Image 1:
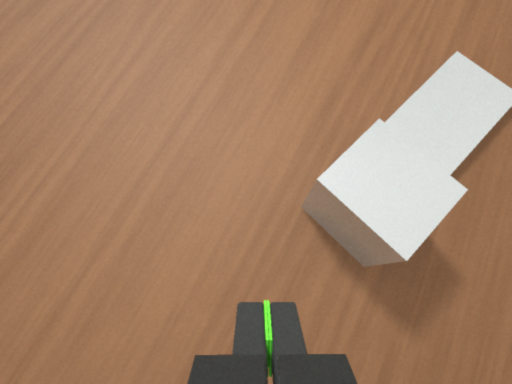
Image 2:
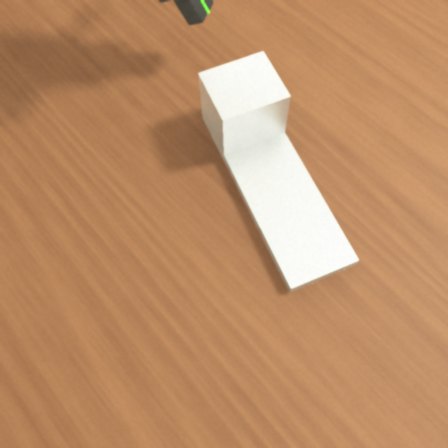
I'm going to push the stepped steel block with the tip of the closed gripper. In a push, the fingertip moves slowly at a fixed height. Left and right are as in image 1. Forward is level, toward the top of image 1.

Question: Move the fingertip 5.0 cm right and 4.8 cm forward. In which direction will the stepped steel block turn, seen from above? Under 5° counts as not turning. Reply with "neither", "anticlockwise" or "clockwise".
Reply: neither

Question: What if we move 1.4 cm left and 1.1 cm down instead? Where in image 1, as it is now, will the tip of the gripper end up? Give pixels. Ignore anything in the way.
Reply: (235, 313)

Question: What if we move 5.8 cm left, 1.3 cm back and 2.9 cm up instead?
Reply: (81, 373)
